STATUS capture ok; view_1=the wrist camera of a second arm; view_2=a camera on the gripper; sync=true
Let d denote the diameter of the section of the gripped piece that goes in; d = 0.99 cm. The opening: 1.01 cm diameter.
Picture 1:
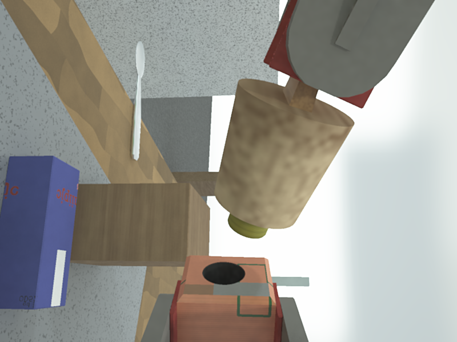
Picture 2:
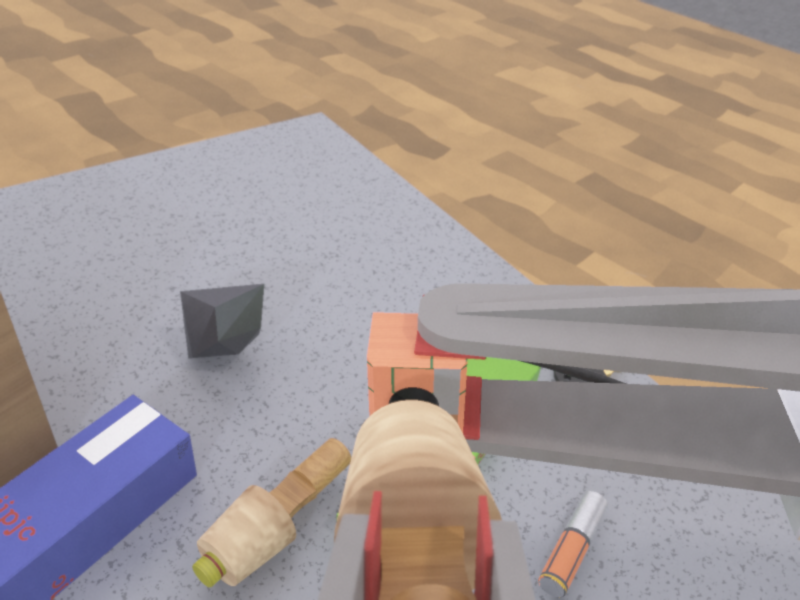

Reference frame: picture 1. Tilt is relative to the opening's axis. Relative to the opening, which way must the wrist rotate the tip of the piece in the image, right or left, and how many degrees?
Right, 17 degrees
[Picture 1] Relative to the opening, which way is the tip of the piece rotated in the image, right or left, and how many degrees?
Left, 17 degrees
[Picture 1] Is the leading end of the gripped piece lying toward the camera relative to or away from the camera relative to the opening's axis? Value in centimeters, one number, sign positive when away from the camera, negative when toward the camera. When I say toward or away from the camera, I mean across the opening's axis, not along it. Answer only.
0.08
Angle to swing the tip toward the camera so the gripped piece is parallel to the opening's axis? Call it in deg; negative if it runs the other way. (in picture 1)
6
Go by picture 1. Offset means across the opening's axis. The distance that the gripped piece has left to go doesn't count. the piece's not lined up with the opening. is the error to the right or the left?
to the right
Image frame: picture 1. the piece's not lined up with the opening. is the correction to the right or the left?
to the left
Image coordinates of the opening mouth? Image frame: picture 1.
(223, 272)
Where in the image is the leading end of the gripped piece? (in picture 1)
(246, 227)
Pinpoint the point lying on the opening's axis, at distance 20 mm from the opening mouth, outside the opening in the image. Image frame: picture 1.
(225, 196)
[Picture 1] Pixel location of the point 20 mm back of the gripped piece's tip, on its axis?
(275, 152)
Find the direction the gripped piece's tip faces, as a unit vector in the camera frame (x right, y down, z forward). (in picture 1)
[-0.31, 0.87, 0.38]
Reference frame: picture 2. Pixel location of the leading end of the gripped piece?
(407, 431)
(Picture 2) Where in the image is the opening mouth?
(413, 405)
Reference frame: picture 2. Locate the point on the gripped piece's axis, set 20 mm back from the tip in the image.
(414, 492)
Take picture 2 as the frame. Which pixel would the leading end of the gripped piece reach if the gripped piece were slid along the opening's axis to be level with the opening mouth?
(410, 387)
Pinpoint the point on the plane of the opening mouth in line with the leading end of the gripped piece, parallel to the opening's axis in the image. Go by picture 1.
(244, 271)
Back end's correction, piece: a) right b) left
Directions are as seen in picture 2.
b
